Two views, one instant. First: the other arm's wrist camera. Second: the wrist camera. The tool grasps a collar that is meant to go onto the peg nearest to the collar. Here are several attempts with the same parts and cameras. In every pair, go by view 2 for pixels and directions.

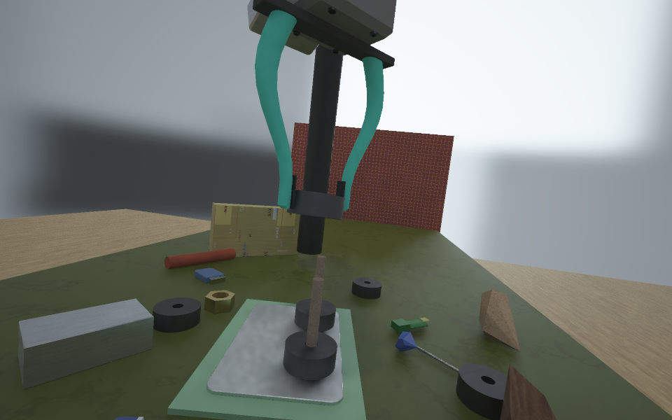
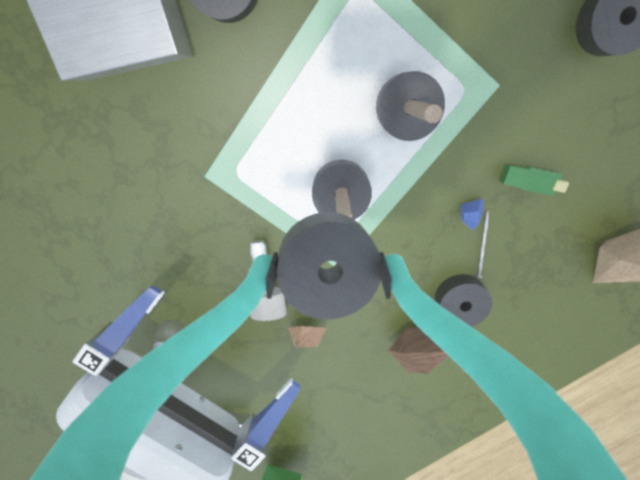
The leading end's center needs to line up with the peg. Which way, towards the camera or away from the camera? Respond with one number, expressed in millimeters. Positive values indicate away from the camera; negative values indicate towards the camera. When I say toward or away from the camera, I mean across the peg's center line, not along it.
1.0
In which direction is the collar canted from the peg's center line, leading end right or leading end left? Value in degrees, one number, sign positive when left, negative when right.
6
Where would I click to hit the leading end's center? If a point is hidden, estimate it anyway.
(326, 258)
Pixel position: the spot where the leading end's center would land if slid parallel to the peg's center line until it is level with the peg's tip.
(327, 219)
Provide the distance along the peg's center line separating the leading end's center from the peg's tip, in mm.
45.9 mm

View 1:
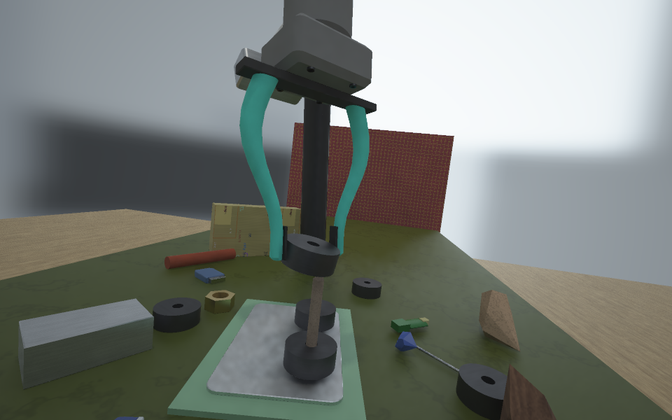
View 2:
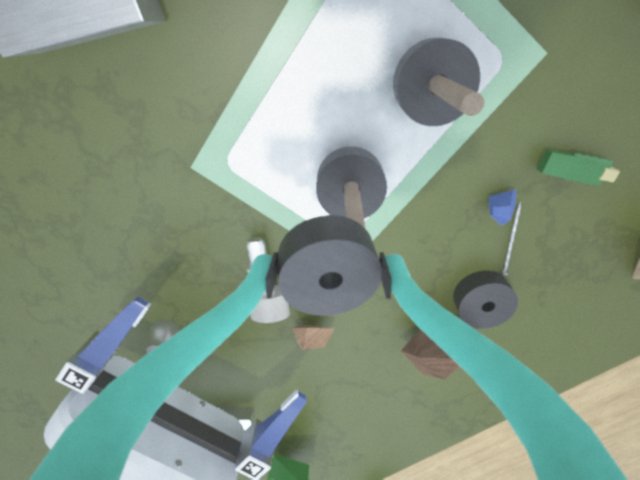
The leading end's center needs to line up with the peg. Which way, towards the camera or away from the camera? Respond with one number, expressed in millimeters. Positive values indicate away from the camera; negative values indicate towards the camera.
-1.6
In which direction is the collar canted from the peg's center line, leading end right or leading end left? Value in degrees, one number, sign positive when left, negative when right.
7
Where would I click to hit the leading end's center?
(326, 254)
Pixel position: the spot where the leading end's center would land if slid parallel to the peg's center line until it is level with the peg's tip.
(326, 238)
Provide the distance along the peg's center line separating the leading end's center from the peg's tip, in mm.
12.8 mm

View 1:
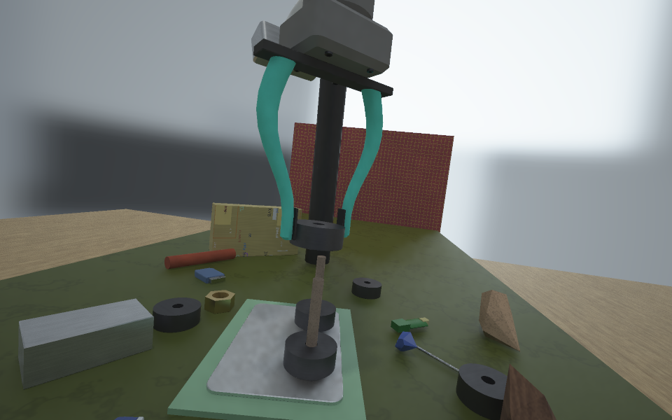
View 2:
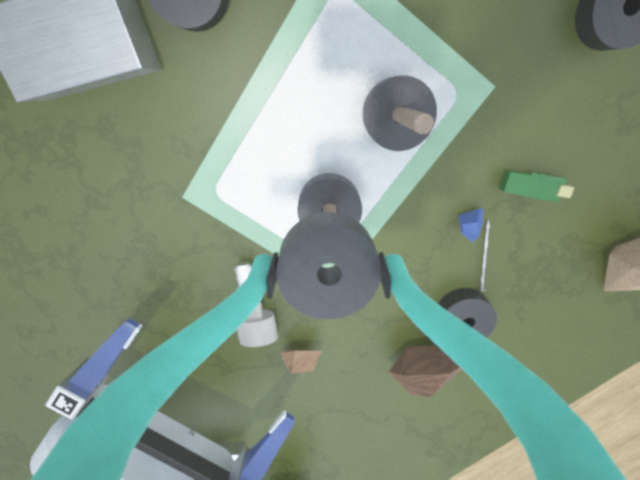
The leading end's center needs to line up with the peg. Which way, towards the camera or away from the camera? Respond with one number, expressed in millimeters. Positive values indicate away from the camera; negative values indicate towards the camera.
4.7
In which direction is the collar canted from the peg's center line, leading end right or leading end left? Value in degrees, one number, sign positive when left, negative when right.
2
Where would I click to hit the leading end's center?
(327, 257)
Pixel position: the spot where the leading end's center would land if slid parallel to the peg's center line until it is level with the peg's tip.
(326, 234)
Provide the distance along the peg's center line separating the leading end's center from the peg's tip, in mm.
24.6 mm
